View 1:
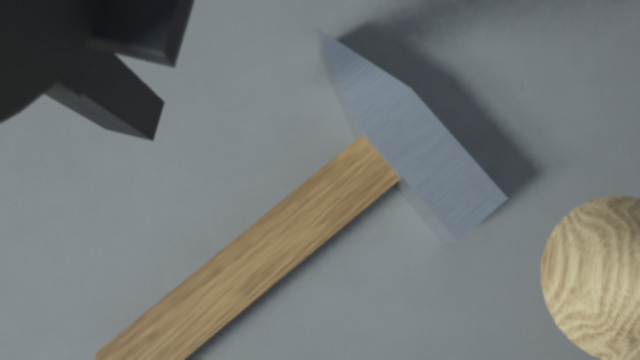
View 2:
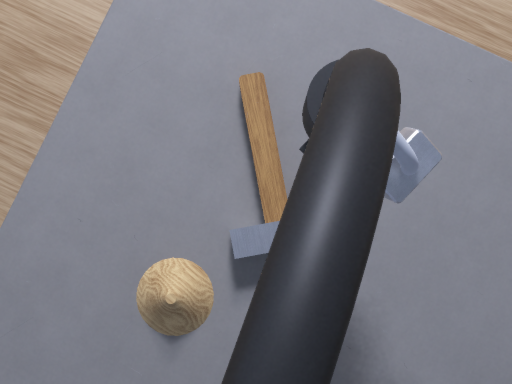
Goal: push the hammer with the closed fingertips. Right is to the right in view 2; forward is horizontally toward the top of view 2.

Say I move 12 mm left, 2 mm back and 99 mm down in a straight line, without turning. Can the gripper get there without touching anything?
No.
